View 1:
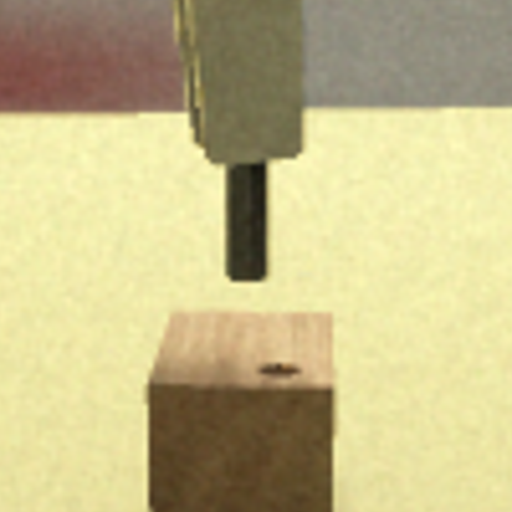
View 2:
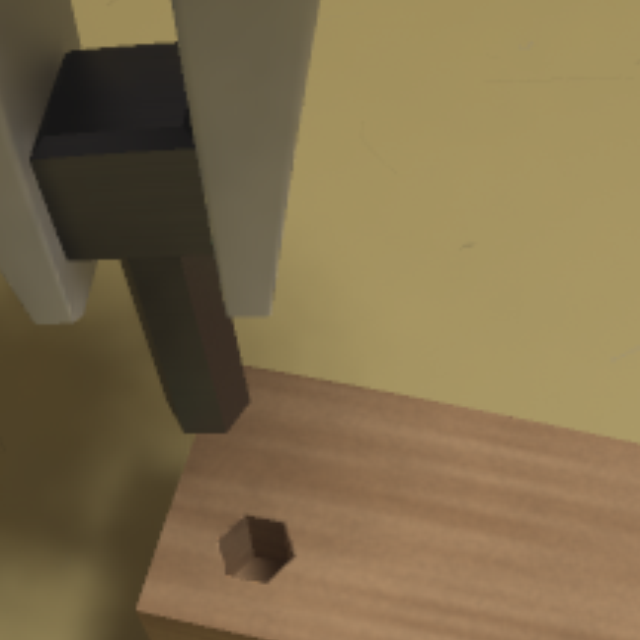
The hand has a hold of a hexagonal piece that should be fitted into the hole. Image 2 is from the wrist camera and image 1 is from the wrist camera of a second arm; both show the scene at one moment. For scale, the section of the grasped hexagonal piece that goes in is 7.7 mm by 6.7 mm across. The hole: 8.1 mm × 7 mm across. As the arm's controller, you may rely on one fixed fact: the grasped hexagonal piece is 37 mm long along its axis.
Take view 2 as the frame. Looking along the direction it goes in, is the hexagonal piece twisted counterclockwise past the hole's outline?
Yes.
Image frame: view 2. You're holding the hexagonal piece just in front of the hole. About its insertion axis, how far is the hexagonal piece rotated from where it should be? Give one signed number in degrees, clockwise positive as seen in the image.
-12°
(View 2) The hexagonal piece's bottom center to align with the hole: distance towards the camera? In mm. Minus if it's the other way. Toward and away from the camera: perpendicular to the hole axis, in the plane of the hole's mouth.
+7
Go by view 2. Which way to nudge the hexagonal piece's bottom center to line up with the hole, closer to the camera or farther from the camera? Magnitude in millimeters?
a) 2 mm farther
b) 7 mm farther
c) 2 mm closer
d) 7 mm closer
d
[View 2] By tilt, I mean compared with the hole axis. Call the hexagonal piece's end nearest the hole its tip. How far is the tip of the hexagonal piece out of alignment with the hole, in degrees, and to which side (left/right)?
2 degrees, right
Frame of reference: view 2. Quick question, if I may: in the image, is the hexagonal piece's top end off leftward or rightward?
It is off 2° leftward.
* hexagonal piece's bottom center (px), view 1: x=246, y=276
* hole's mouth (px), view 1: x=279, y=369
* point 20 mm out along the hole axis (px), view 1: x=280, y=254
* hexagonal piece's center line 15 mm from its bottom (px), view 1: x=247, y=186
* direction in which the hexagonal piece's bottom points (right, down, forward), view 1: [-0.04, 0.92, 0.40]
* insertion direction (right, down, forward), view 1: [-0.02, 0.93, 0.36]
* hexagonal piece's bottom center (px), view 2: x=208, y=402
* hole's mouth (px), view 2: x=255, y=547
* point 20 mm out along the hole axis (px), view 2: x=236, y=446
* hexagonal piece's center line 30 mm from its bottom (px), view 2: x=143, y=162
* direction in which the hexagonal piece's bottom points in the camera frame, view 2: [0.00, 0.43, 0.90]
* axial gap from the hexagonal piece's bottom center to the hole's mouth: 17 mm
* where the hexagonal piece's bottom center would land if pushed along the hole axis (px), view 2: x=228, y=493
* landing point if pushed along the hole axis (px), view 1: x=246, y=376
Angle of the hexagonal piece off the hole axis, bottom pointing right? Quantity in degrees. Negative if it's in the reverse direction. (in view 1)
-1
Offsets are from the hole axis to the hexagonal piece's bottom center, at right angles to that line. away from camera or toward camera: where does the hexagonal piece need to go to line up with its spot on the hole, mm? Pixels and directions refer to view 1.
away from camera, 4 mm
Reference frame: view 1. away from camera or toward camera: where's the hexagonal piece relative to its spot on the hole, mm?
toward camera, 4 mm
